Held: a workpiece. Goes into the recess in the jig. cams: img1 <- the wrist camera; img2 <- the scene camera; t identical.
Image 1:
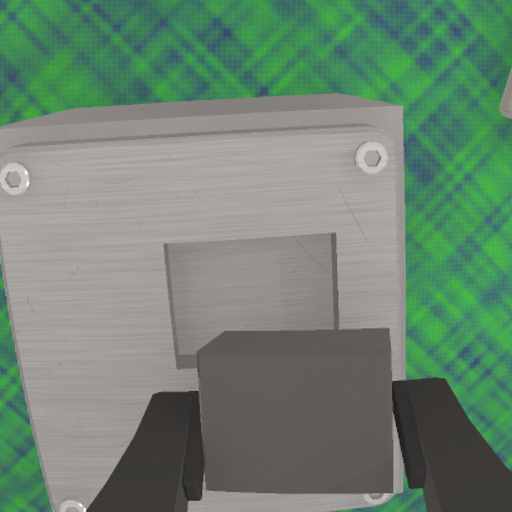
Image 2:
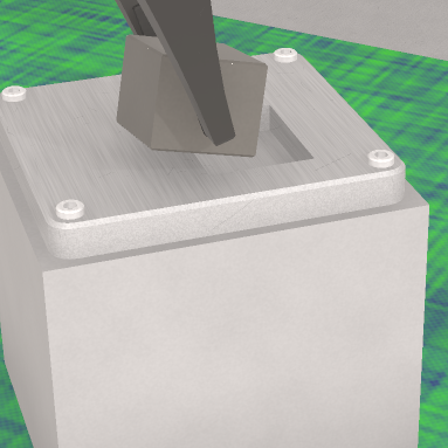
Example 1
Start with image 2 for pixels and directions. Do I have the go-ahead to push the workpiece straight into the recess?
No. Tilt the workpiece's rear end 9° left and 16° to the near side, pivoting on its leading end. Shift the workpiece 13.0 mm right and 12.9 mm to the far side. Then guide it straight in.
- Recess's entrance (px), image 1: (254, 303)
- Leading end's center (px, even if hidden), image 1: (308, 392)
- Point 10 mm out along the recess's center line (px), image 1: (256, 323)
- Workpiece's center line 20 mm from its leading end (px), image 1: (295, 425)
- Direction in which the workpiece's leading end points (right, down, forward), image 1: [0.11, 0.10, 0.99]
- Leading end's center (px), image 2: (183, 139)
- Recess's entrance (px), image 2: (240, 138)
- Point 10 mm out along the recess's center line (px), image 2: (239, 99)
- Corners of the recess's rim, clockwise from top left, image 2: (170, 119), (269, 104), (314, 158), (208, 175)
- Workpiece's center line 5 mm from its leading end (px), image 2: (186, 118)
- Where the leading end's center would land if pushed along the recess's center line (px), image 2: (184, 164)
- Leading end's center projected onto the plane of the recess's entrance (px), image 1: (304, 377)
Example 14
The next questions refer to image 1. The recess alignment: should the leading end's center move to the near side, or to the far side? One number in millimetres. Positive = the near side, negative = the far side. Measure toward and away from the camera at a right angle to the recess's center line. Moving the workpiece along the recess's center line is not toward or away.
17.1
